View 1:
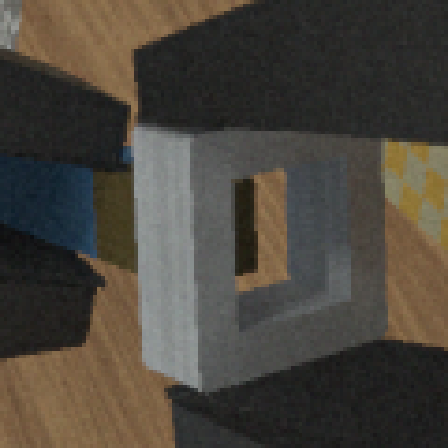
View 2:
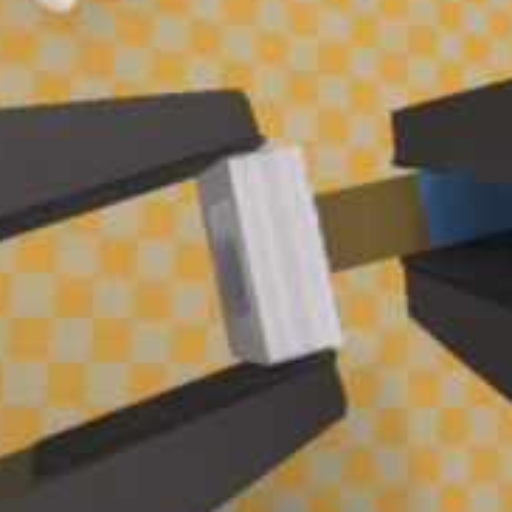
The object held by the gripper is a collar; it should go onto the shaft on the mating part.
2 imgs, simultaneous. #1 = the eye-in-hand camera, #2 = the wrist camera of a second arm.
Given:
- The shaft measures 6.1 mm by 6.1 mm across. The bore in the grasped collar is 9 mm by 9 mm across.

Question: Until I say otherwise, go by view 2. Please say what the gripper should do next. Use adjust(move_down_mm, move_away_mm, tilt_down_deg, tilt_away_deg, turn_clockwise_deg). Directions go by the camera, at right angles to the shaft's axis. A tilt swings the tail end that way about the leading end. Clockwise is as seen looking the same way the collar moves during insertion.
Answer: adjust(-0.5, -0.9, 0, 0, 0)
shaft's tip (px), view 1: [219, 233]
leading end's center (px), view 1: [231, 223]
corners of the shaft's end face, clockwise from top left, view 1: [178, 194], [254, 177], [258, 271], [182, 290]
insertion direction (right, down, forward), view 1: [-0.56, -0.04, 0.83]
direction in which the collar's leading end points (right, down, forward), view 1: [-0.56, -0.04, 0.83]
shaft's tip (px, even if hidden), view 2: [302, 238]
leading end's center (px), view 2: [299, 246]
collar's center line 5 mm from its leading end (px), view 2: [238, 260]
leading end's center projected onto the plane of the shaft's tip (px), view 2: [301, 245]
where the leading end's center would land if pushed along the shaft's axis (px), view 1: [230, 222]
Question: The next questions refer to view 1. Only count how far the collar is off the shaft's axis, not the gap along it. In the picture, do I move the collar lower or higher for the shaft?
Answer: Move it lower in the picture.
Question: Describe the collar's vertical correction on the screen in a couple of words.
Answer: Move it down
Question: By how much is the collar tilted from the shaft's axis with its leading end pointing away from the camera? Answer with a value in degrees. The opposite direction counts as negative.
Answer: 0.0
